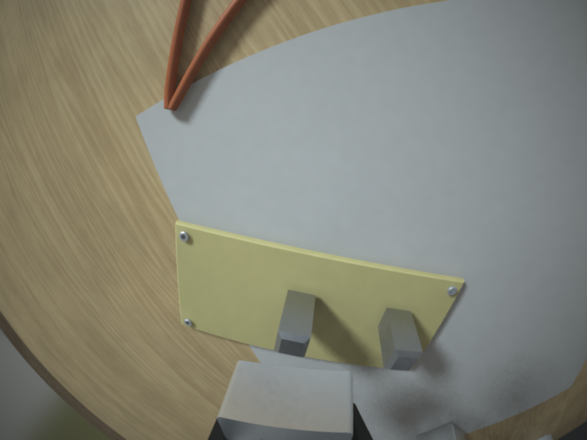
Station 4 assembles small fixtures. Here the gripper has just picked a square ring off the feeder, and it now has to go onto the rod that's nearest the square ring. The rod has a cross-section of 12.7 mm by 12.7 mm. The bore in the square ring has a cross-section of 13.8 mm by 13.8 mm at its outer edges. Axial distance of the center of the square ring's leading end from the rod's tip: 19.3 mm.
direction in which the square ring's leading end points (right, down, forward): [0.13, -0.36, 0.92]
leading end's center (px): (293, 395)
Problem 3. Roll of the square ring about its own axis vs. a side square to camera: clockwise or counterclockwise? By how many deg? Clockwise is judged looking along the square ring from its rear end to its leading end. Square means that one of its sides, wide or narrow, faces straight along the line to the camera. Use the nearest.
counterclockwise, 4 deg
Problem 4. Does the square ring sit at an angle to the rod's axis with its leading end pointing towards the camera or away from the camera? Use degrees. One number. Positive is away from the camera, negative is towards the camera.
0
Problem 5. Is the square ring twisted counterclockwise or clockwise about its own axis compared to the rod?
counterclockwise
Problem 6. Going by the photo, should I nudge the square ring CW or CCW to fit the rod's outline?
Nudge it 10° CW.
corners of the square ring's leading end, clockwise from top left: (236, 358), (353, 370), (339, 421), (248, 411)
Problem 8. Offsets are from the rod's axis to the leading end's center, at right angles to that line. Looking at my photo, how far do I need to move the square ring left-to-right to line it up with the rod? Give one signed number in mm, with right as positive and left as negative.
-4.0 mm
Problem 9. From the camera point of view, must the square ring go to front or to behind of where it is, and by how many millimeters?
To front, 3.9 mm
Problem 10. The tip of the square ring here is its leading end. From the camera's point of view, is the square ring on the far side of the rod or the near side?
The far side
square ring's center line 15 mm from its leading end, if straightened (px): (287, 432)
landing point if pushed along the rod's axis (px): (300, 355)
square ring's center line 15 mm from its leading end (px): (287, 432)
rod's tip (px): (290, 348)
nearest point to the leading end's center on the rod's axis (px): (283, 388)
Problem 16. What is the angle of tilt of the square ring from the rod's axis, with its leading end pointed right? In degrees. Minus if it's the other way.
0
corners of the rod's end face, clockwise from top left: (281, 338), (304, 343), (299, 357), (278, 352)
